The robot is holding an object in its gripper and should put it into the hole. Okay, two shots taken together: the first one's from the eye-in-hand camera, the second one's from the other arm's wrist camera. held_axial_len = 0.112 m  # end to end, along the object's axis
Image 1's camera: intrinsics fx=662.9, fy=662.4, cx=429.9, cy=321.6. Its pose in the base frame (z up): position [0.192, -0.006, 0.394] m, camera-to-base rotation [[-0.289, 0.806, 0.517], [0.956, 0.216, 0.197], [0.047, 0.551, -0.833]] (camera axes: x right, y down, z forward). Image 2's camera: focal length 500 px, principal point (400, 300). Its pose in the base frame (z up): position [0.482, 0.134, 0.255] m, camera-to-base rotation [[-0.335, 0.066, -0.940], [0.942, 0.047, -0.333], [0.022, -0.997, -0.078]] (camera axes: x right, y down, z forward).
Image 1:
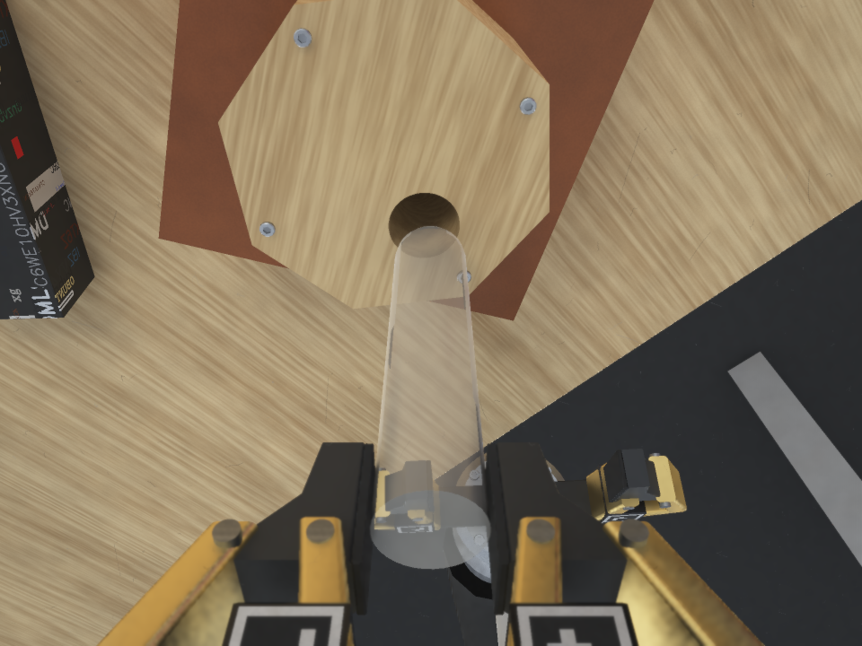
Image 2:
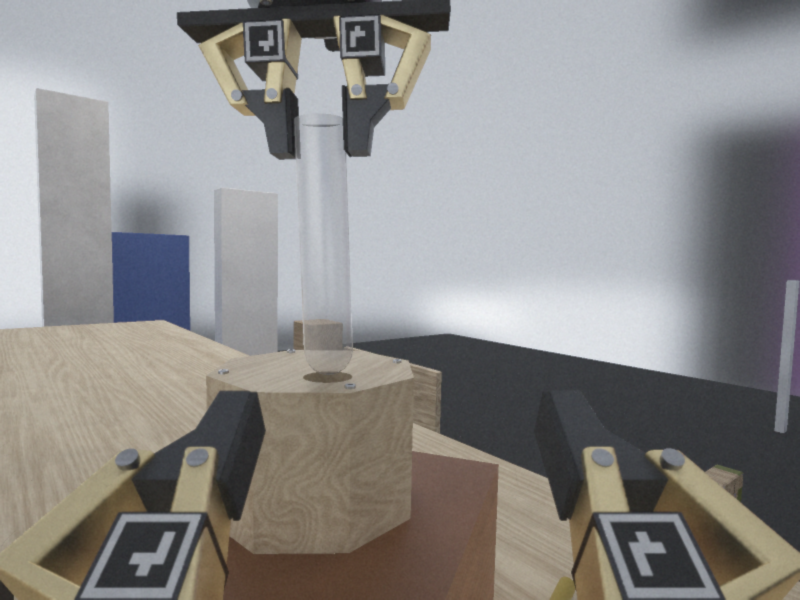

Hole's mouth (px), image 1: (424, 226)
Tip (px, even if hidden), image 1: (430, 245)
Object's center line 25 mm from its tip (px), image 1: (430, 285)
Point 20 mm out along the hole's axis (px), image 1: (426, 255)
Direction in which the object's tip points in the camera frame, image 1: [0.00, -0.56, 0.83]
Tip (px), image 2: (329, 373)
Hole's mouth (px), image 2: (327, 376)
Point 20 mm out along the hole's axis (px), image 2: (328, 334)
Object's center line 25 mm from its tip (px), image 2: (327, 319)
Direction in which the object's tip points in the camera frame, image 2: [0.03, 1.00, 0.09]
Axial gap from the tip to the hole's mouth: 2.7 mm
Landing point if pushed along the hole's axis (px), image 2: (329, 379)
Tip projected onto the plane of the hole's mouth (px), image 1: (430, 241)
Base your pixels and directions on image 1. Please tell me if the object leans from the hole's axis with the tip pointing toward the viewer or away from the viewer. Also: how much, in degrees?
0°
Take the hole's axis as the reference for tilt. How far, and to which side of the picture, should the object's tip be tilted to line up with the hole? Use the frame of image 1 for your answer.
3° to the left
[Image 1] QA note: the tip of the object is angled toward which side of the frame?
Right
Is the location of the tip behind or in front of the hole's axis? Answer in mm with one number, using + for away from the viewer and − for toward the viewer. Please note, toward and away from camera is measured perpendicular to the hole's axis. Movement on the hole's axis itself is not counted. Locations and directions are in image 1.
5.7
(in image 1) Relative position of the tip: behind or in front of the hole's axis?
Behind
